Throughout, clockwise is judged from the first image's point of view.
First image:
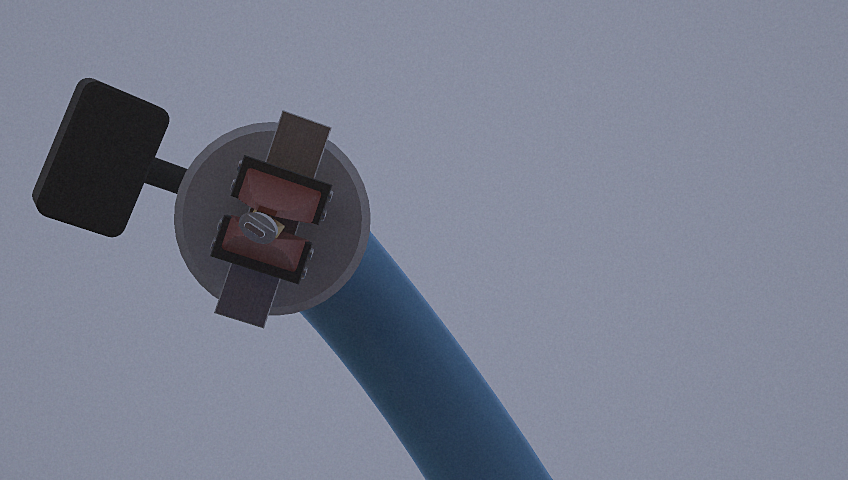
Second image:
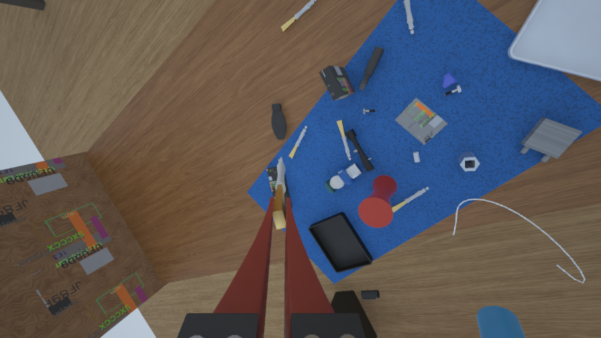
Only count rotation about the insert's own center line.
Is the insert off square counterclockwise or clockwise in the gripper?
clockwise
